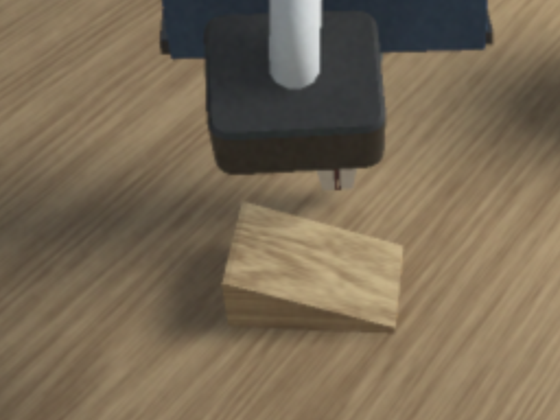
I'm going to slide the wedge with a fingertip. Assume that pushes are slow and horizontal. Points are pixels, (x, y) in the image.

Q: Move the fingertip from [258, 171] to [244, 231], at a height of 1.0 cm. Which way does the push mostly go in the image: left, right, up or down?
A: down

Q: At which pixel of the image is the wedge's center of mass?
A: [297, 272]

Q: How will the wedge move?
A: It slides, and turns counterclockwise by about 10° (seen from above).
